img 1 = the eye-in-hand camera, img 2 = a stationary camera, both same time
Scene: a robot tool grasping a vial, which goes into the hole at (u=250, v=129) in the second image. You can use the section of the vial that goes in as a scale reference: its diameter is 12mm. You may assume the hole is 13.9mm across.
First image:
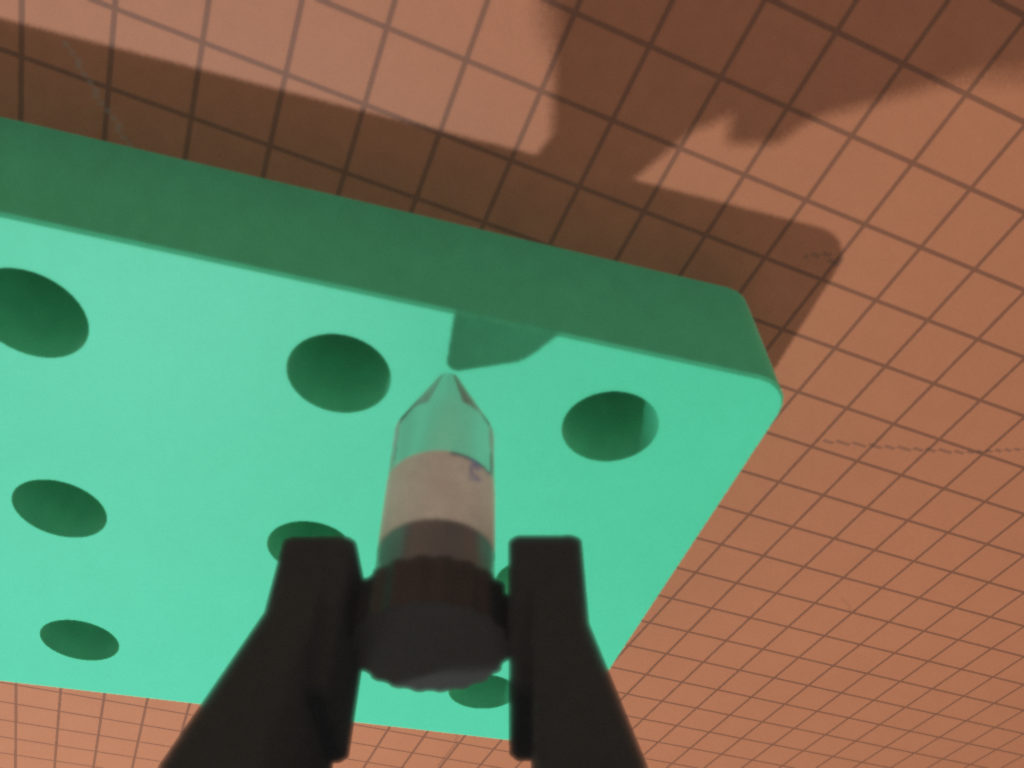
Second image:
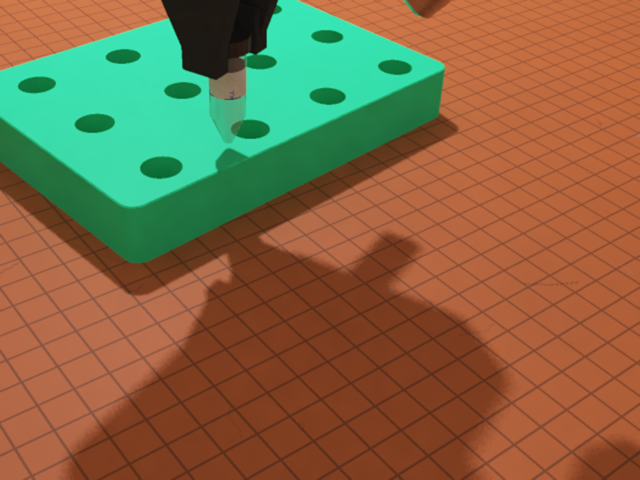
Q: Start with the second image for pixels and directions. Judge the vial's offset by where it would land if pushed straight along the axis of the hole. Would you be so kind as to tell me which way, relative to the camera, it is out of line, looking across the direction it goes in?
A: Toward the camera
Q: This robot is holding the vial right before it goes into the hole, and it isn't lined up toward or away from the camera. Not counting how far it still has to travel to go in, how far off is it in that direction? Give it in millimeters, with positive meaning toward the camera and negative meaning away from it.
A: +12.7 mm
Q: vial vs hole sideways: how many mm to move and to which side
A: 7.7 mm, right
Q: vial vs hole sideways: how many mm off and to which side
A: 7.7 mm, left
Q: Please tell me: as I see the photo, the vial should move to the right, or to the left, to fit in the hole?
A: To the right
